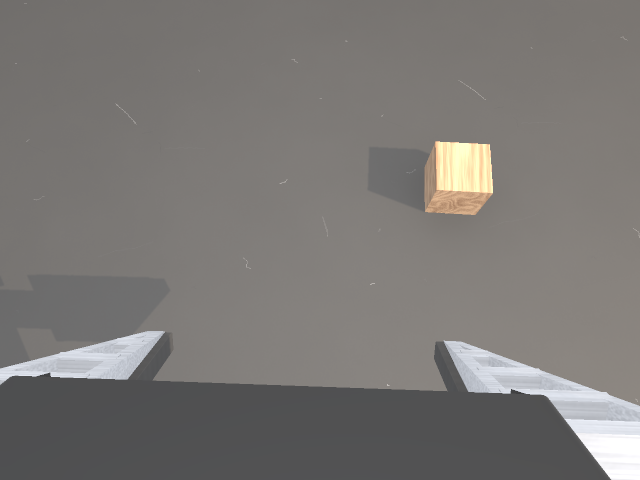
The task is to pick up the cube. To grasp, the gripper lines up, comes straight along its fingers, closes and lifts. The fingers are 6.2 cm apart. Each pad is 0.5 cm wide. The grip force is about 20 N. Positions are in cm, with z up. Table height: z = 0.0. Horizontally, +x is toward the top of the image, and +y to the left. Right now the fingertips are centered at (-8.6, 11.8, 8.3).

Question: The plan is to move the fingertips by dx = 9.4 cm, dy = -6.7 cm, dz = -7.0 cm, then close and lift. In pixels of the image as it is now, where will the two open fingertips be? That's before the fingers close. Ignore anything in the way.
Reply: (391, 150) and (527, 154)

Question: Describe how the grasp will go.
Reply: It's held firmly, and lifts cleanly.
